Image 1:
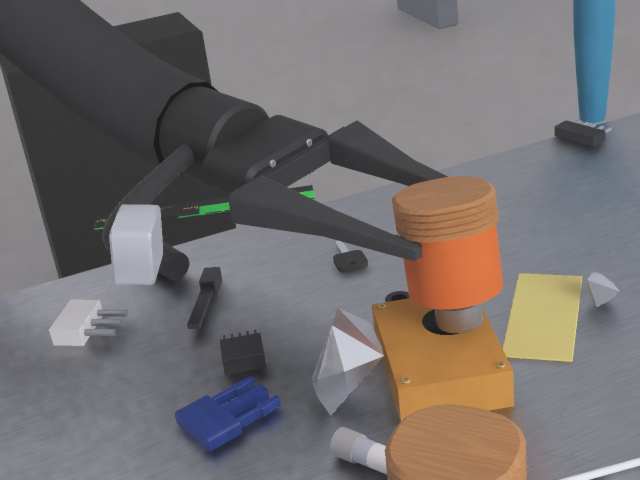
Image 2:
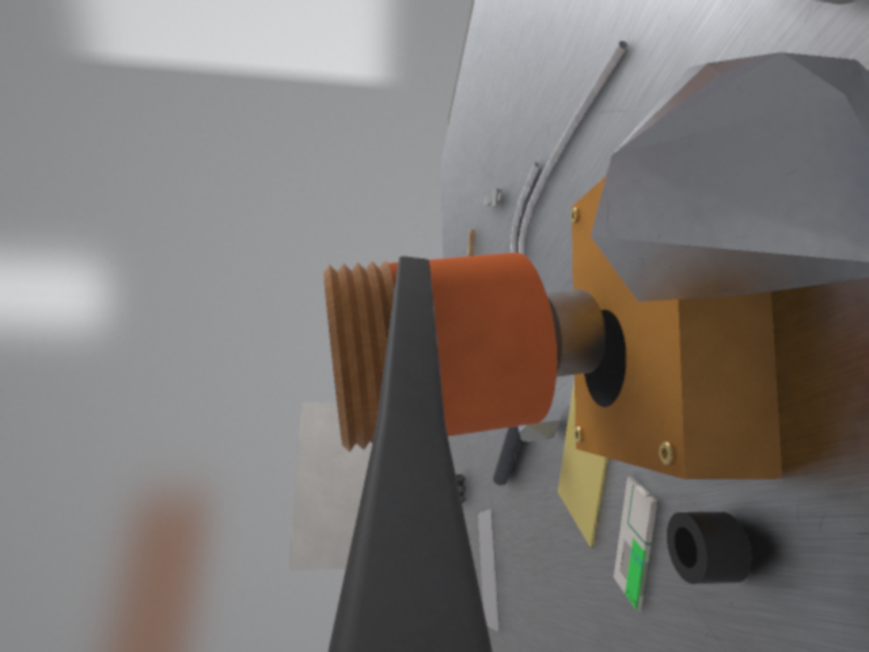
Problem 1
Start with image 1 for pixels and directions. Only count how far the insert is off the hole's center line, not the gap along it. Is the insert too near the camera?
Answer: Yes
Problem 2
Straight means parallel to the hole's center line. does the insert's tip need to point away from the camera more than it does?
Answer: yes
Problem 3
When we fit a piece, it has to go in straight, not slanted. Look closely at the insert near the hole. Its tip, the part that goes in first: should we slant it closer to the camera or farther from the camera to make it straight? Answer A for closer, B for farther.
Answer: B
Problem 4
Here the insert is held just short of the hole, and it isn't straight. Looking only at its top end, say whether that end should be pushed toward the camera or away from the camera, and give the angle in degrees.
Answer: Toward the camera, 7°
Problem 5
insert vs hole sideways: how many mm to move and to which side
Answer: 7.2 mm, left
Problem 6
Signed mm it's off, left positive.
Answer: -7.2 mm
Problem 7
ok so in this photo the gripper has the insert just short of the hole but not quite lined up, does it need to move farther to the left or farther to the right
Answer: farther to the left
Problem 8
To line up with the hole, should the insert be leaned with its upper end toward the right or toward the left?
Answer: Its upper end should be leaned toward the right.
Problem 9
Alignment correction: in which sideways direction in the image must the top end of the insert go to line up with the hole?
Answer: Right
